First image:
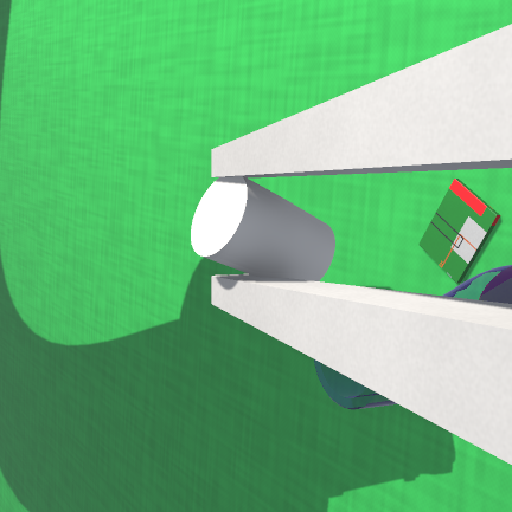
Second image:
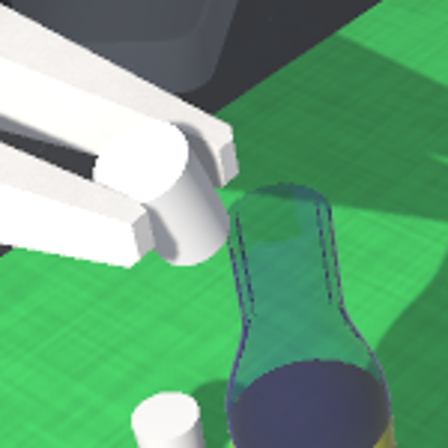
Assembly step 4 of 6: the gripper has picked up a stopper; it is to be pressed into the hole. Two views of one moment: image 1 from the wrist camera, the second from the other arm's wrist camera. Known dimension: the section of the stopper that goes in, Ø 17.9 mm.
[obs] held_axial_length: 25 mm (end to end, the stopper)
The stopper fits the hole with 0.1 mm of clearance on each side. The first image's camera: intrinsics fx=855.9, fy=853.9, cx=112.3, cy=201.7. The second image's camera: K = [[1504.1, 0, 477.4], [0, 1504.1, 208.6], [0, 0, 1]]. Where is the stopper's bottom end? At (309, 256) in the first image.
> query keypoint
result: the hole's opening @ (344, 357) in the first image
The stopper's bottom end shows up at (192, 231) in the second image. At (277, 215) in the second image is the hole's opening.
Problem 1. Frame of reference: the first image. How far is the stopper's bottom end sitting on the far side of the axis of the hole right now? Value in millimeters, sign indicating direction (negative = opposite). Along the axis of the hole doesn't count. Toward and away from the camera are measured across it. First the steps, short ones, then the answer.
The first image: leading end at (309, 256), hole at (344, 357)
The second image: leading end at (192, 231), hole at (277, 215)
Let g be the gap along the axis, d the offset away from the first image's camera, and s the offset downward in the first image
s ≈ -23.0 mm
In the first image it looks 4.3 mm out along the axis: 0.78 g + 0.63 d + 0.05 s = 4.3
In the second image it looks -0.6 mm out along the axis: 0.8 g - 0.33 d + 0.51 s = -0.6
Solving: g = 11.6 mm, d = -5.7 mm
=> -5.7

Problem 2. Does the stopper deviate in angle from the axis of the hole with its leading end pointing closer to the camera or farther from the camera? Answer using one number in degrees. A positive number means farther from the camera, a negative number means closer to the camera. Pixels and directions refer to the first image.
4

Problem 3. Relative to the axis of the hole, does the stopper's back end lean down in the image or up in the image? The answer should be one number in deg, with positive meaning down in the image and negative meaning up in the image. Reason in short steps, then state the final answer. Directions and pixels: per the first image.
Leading end at (309, 256)
20 mm back along its center line: (237, 223)
If it were straight, that would be at (231, 258)
The difference has a component of 34.9 px up in the image
At about 4.74 px/mm, that's 34.9 / 4.74 = 7.4 mm
Its back end leans asin(7.4 / 20) = 22° that way, so its leading end points down in the image
=> -22

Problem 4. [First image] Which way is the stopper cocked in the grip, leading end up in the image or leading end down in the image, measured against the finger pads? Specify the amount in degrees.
down, 22°

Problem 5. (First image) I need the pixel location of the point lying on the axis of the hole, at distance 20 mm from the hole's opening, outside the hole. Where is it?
(271, 364)

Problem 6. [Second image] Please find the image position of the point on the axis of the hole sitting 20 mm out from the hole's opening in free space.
(265, 139)

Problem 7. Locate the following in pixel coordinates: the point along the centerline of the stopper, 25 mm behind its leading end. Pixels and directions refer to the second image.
(141, 163)

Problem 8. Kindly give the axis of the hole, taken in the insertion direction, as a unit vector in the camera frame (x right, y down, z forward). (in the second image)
[0.05, 0.79, 0.61]

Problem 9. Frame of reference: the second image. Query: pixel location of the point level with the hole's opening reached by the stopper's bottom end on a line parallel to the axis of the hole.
(201, 275)

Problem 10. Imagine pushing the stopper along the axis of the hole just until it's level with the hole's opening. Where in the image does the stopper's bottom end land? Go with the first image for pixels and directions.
(350, 254)
